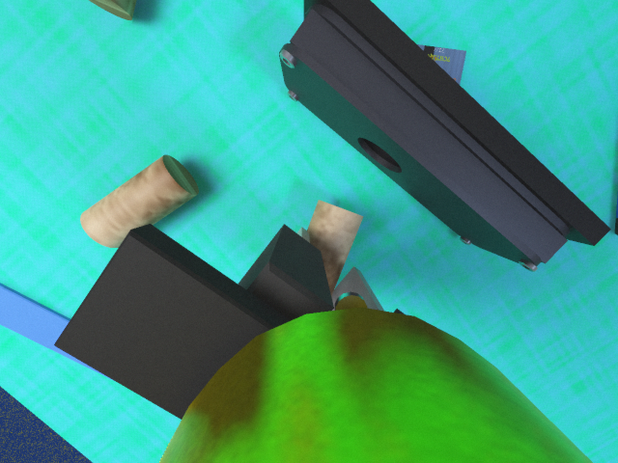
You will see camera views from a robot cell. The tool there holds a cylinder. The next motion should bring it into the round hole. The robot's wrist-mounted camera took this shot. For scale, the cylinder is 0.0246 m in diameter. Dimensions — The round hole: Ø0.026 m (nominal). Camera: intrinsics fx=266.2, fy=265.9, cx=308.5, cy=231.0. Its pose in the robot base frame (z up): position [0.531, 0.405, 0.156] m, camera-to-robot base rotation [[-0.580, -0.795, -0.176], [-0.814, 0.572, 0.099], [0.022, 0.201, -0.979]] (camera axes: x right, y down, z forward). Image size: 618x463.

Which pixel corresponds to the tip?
[340, 208]
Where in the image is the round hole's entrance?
[379, 155]
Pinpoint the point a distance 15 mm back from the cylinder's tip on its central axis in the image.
[330, 234]
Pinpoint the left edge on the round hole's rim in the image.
[357, 139]
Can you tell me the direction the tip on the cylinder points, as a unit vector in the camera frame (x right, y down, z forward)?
[0.35, -0.93, -0.12]
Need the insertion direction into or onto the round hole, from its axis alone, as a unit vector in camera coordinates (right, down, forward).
[0.61, -0.78, -0.15]
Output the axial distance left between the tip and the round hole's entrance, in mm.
30.5
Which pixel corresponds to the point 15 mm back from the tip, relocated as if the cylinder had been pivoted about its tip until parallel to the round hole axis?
[322, 230]
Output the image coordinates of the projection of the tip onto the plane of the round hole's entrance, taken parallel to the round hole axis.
[379, 159]
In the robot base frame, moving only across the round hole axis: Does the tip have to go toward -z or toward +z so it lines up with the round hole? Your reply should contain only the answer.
+z
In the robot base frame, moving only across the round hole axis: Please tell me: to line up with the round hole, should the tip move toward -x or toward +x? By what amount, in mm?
2.3 mm +x
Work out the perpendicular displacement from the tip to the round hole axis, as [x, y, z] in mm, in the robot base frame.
[2.3, 0.7, 6.1]
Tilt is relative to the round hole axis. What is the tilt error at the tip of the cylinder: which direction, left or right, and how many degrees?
Left, 17.6°
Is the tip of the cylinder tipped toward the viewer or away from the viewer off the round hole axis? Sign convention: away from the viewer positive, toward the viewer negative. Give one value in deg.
0.3
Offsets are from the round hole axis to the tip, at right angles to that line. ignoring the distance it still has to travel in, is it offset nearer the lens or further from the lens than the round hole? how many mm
further from the lens, 6.5 mm
